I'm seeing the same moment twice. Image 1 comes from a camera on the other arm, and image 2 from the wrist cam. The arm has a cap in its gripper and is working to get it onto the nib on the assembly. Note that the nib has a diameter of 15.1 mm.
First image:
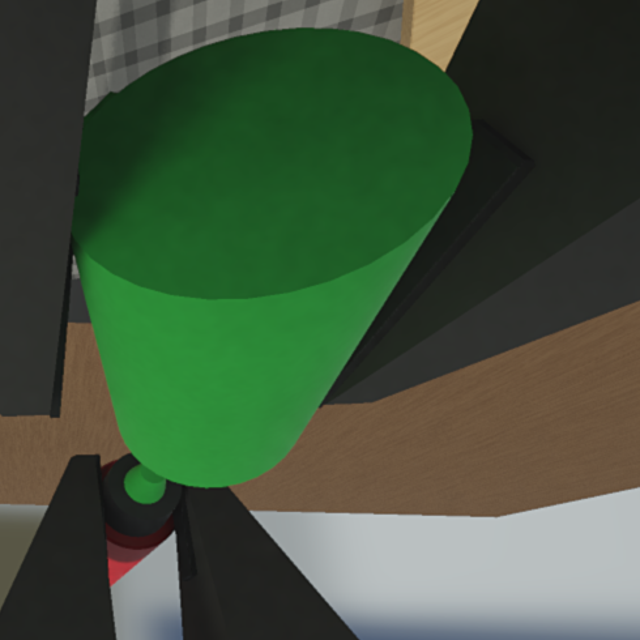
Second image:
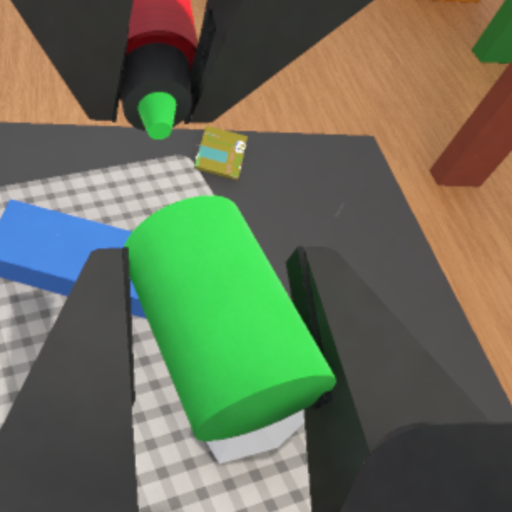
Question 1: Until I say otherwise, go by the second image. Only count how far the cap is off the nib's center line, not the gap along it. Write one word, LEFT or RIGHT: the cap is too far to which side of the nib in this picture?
RIGHT

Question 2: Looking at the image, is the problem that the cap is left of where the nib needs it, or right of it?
It's right of it.

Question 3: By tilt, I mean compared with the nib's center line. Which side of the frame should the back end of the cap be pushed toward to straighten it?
Left

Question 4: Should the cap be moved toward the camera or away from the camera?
away from the camera
